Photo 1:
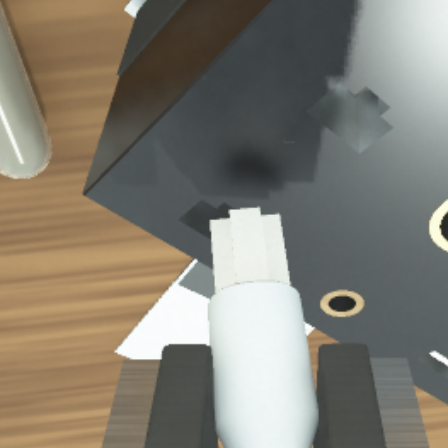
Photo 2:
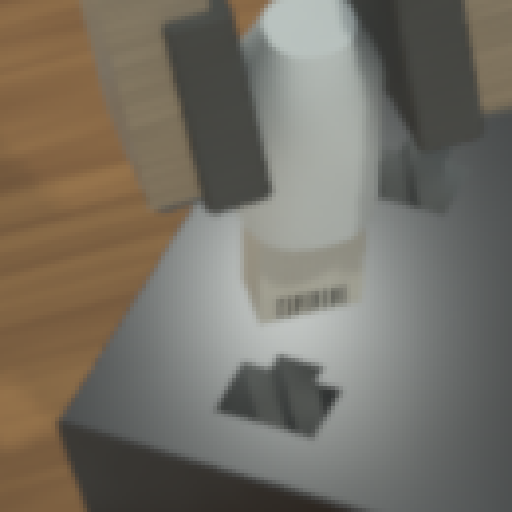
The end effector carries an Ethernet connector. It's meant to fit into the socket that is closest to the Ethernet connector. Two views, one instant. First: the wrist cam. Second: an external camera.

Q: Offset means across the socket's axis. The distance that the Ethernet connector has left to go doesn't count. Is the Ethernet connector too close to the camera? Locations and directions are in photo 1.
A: Yes.
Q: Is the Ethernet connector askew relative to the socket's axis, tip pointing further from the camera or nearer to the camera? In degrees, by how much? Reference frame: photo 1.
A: 4.8° nearer
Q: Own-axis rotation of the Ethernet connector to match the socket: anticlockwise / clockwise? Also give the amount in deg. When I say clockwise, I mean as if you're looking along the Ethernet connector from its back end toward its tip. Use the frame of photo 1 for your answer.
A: 42.2° clockwise
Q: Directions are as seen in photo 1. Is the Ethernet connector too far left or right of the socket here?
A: right
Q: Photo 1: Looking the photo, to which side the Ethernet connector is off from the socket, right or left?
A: Right
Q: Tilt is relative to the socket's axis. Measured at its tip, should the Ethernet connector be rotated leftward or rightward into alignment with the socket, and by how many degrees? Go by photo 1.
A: Rightward, 9.0°
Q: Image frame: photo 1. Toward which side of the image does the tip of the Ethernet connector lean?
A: Left
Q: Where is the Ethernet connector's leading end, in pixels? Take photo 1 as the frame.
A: (245, 228)
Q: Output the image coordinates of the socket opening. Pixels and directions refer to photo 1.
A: (216, 226)
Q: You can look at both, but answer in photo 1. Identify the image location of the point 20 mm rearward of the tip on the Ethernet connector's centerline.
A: (257, 330)
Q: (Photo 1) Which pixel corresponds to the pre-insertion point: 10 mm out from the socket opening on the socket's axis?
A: (211, 267)
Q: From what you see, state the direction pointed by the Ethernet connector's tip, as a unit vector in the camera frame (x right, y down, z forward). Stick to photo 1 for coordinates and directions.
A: [-0.11, -0.80, 0.59]
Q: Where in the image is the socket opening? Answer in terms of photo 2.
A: (277, 400)
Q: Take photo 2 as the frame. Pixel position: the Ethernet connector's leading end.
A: (302, 291)
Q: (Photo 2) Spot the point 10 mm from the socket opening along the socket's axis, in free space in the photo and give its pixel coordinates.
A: (263, 340)
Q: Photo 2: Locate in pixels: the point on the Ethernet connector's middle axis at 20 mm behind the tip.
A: (305, 169)
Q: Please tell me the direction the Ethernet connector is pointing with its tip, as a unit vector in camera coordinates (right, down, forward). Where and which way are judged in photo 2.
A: [0.00, 0.51, 0.86]
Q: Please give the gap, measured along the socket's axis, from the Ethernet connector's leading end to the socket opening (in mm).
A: 7.2
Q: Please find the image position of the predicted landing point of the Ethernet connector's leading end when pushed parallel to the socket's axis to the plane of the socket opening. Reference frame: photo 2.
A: (312, 335)
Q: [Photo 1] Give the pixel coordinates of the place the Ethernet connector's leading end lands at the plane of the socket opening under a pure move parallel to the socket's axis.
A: (247, 198)
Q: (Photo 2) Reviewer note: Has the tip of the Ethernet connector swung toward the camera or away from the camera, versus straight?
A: The tip has swung 4.9° away from the camera.
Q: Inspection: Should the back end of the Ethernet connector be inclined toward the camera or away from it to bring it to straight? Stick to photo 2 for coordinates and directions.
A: The back end should be inclined 4.9° away from the camera.
